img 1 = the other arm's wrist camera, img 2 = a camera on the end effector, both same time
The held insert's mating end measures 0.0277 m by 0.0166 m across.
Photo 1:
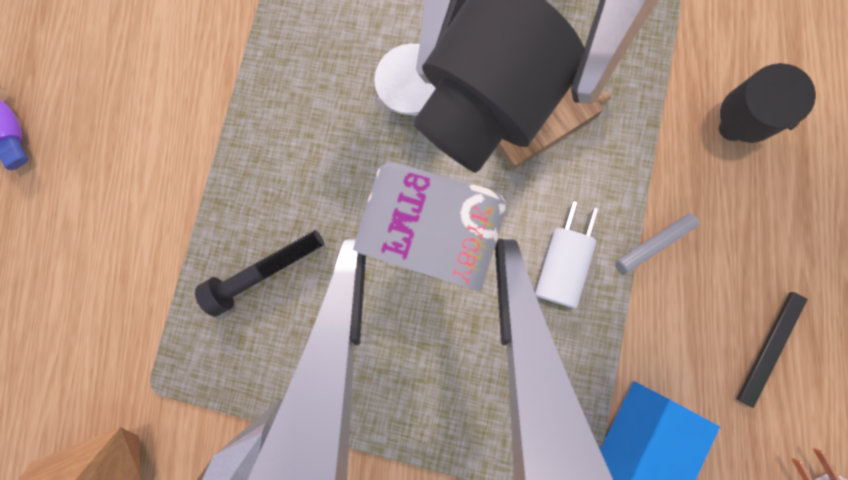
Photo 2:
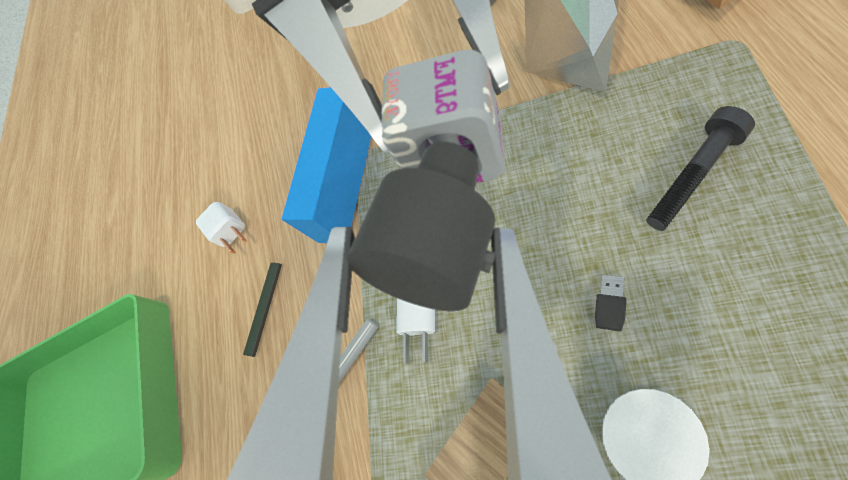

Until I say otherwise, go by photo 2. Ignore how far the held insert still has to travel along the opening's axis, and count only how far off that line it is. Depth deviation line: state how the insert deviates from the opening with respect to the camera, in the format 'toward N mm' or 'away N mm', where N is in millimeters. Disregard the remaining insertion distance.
toward 8.7 mm
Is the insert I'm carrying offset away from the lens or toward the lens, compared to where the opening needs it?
It's offset toward the lens.
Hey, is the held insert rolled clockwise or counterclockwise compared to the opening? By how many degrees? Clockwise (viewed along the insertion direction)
clockwise, 18 degrees
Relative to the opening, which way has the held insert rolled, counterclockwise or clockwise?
clockwise
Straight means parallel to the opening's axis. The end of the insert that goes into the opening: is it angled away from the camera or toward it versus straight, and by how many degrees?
Away from the camera, 2°
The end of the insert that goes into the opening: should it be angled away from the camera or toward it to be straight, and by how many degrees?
Toward the camera, 2°
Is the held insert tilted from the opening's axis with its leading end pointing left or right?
right
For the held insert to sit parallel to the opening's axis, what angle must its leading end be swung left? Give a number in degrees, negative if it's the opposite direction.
20
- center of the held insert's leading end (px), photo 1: (445, 150)
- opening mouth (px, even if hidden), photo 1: (445, 191)
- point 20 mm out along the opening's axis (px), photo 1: (465, 126)
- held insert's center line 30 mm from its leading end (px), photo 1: (511, 56)
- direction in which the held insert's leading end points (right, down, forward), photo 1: [-0.58, 0.81, 0.10]
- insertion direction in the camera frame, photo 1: [-0.30, 0.95, -0.06]
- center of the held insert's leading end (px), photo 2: (451, 169)
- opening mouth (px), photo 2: (451, 160)
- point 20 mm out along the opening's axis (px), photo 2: (453, 214)
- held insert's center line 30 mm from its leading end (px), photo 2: (417, 257)
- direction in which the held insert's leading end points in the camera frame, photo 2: [0.33, -0.86, 0.40]
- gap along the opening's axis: 9.3 mm
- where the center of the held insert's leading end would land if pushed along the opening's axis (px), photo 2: (450, 144)
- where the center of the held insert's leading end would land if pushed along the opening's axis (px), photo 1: (435, 182)
